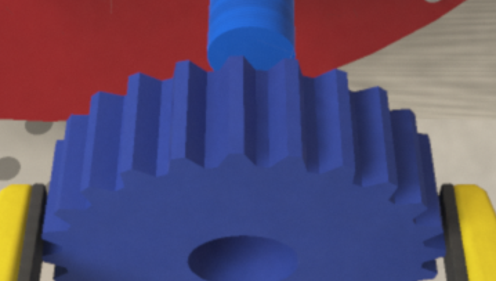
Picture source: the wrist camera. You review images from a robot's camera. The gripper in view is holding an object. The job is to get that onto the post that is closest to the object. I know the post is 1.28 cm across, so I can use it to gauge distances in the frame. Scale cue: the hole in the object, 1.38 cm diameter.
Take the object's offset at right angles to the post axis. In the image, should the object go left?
No
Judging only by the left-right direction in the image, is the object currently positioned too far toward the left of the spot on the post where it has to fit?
Yes
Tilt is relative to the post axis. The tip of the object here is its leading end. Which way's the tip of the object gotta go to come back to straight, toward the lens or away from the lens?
Away
